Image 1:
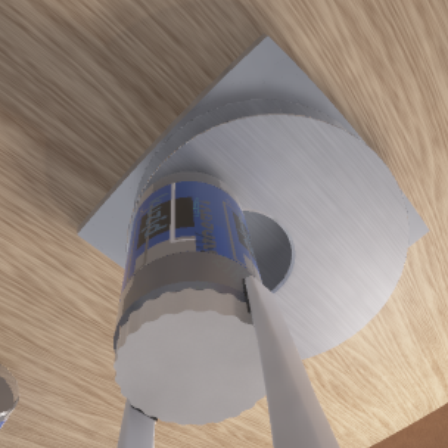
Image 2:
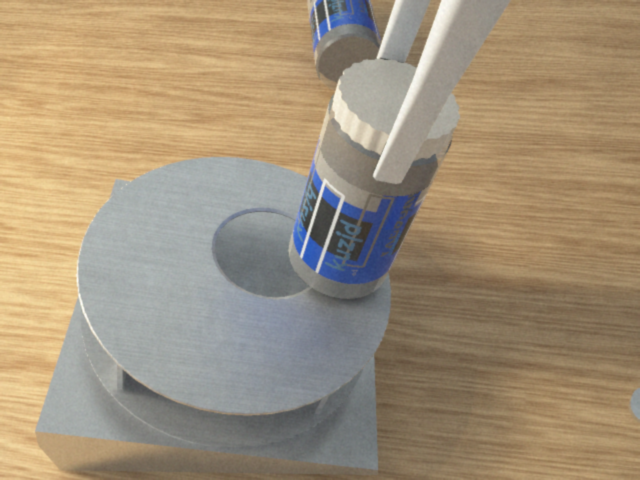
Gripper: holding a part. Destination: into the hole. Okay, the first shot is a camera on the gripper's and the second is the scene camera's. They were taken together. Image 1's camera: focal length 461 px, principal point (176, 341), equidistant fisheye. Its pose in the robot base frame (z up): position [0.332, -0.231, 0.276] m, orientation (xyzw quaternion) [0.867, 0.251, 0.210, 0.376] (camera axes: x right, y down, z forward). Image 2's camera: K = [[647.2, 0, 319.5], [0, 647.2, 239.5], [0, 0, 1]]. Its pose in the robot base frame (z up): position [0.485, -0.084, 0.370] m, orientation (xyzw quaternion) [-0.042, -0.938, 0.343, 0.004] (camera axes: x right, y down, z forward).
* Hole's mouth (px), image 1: (240, 259)
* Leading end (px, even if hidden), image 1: (188, 220)
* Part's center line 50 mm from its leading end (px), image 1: (190, 266)
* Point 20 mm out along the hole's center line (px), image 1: (243, 277)
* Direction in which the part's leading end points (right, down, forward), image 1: [0.00, -0.66, 0.75]
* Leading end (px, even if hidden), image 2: (338, 258)
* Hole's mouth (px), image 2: (269, 251)
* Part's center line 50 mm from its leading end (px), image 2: (359, 202)
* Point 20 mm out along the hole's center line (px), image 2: (275, 229)
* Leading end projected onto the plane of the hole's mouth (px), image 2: (337, 260)
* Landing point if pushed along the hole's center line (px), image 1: (188, 218)
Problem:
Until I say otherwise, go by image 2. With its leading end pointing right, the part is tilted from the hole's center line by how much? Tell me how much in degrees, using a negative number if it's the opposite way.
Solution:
1
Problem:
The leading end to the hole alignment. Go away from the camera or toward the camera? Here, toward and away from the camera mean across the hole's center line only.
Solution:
Toward
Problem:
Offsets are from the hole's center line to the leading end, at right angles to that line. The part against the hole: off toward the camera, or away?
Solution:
away
